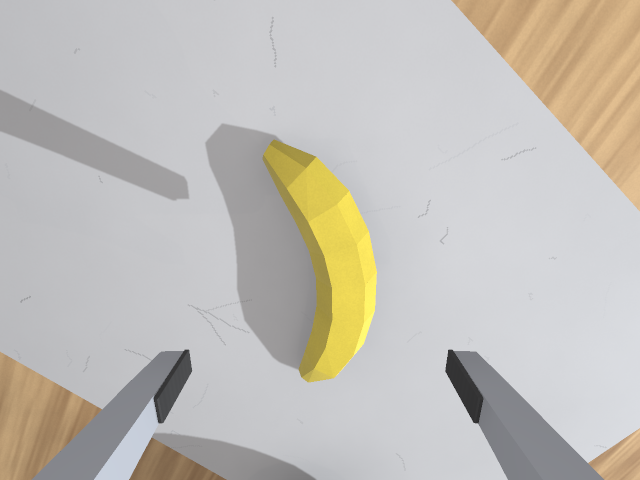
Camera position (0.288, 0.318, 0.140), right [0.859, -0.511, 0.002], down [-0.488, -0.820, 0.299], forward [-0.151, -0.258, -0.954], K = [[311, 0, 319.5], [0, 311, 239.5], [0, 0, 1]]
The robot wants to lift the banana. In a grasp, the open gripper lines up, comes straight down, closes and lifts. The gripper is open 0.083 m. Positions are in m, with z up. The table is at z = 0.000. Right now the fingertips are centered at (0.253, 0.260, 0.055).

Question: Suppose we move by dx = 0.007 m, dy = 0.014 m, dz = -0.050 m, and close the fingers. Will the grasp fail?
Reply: No
